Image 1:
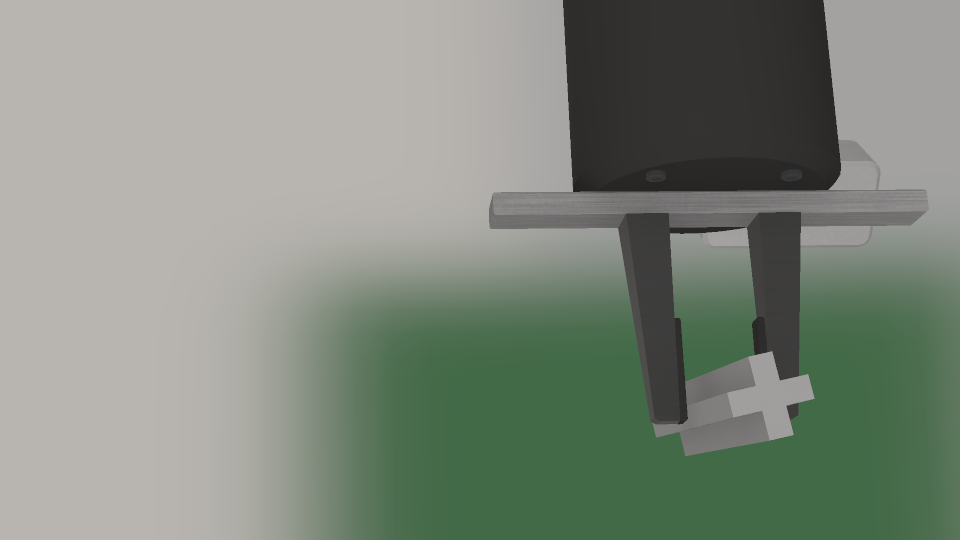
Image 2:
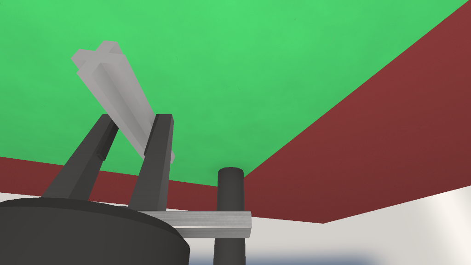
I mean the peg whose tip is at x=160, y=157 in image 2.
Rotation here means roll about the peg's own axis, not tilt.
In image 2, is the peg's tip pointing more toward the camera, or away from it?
Away
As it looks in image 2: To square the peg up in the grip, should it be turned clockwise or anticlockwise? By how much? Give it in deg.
12° anticlockwise
